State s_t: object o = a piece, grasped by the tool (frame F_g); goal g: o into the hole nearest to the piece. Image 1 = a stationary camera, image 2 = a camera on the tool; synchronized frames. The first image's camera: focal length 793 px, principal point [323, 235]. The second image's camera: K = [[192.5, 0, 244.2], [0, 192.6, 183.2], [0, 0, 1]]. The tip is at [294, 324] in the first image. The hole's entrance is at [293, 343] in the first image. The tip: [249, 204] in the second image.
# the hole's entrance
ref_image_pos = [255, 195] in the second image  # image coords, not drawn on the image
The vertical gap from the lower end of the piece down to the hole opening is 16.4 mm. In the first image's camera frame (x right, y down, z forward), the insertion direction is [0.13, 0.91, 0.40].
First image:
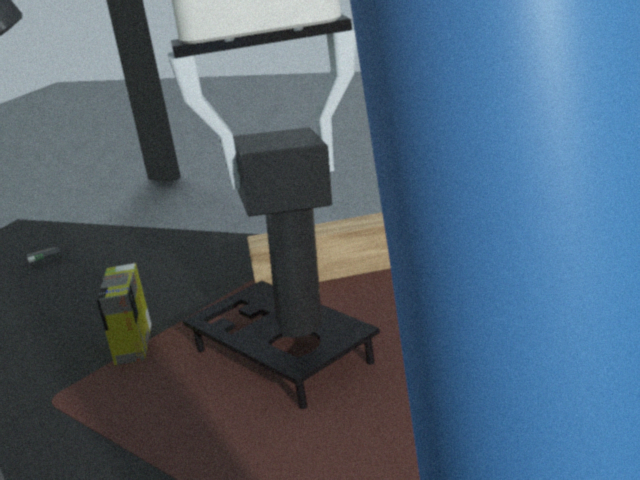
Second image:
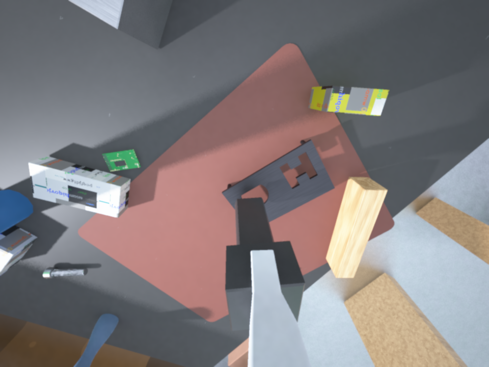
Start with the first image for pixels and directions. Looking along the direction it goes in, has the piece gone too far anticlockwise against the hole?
No
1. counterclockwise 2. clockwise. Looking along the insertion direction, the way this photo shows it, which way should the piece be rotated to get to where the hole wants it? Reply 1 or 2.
1
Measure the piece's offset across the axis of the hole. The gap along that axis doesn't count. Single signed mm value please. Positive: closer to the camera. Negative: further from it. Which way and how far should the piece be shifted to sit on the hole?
-7.1
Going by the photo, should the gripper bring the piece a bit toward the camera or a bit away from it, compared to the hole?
A bit away from the camera, 7.1 mm.
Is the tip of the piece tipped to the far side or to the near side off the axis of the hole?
near side
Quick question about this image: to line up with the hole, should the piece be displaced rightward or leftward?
It should be displaced leftward.
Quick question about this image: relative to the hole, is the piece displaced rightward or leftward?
It's displaced rightward.
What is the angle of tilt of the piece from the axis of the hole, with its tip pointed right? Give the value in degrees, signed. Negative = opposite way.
-4
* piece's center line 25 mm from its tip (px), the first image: [291, 284]
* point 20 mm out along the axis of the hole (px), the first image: [288, 313]
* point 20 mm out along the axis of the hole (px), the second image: [256, 205]
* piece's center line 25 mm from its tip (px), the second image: [251, 219]
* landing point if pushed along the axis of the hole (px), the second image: [248, 197]
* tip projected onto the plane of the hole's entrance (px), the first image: [298, 348]
